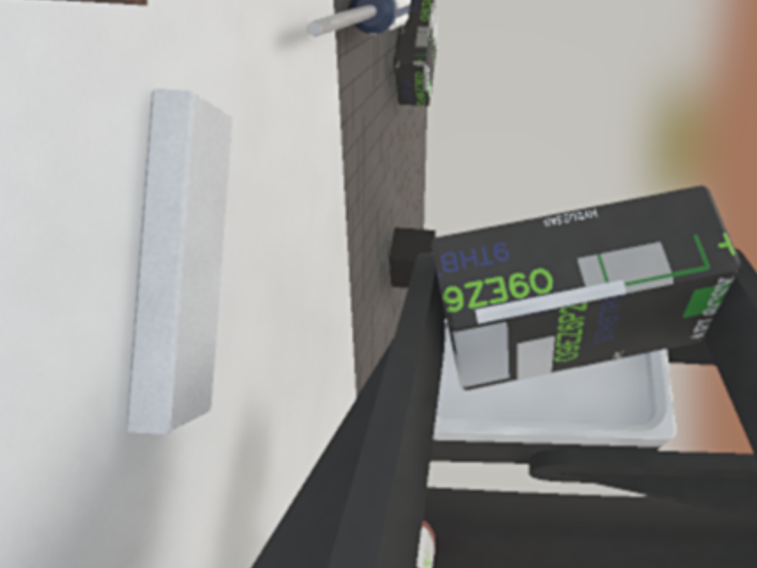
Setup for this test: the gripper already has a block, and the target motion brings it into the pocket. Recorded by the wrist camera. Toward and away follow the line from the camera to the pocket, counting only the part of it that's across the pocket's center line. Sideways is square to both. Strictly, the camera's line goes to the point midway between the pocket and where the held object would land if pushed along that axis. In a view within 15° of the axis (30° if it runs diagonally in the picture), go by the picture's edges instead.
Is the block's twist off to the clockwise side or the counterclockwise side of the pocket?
counterclockwise
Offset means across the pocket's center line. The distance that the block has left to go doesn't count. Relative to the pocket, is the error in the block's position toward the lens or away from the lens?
Toward the lens
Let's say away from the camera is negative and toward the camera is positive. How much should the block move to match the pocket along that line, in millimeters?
-2.9 mm
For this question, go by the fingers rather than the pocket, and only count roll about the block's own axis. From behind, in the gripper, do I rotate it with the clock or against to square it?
with
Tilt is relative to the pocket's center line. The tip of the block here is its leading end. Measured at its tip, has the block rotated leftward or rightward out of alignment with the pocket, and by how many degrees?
Rightward, 8°
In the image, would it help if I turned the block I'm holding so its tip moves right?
No
